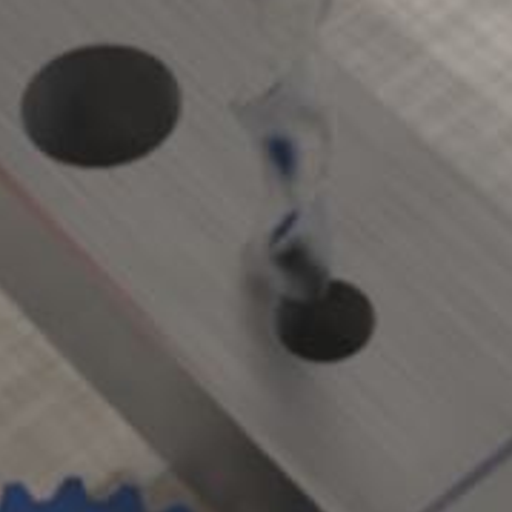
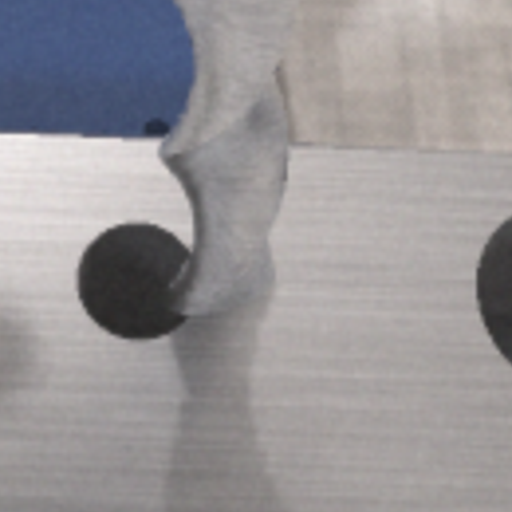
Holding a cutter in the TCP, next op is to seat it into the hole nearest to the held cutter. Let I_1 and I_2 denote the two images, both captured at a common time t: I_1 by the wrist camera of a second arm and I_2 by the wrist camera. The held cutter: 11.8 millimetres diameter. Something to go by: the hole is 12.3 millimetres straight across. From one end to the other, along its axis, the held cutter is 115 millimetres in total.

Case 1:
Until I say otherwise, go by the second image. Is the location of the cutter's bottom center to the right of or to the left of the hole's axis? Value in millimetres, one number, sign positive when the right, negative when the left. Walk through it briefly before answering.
Bottom at [219, 285], hole at [138, 280]
Gap along the axis ≈ 0.6 mm
Pushed straight in, it lands at [218, 288]
Its miss has a component of 80.8 px to the right
Scale that way ≈ 10.07 px/mm
Offset = 80.8 / 10.07 = 8.0 mm
Answer: 8.0
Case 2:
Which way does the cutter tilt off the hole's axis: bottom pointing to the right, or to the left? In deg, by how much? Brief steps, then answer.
Bottom at [219, 285]
30 mm back along its center line: [223, 134]
If it were straight, that would be at [253, 141]
The difference has a component of 31.6 px to the left
At about 11.49 px/mm, that's 31.6 / 11.49 = 2.8 mm
Its rear end leans asin(2.8 / 30) = 5° that way, so its bottom points to the right
Answer: right, 5°
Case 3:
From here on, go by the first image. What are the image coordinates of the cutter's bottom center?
[284, 273]
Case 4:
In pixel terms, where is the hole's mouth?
[325, 320]
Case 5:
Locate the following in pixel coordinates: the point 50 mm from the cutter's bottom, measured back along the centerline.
[281, 27]
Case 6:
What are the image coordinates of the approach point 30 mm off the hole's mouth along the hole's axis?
[316, 169]
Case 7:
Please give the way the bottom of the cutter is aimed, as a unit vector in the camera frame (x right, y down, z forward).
[-0.07, 0.47, 0.88]
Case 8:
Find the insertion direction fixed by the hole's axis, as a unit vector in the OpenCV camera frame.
[-0.03, 0.54, 0.84]
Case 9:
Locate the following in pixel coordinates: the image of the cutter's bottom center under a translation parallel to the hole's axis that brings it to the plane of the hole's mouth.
[284, 276]
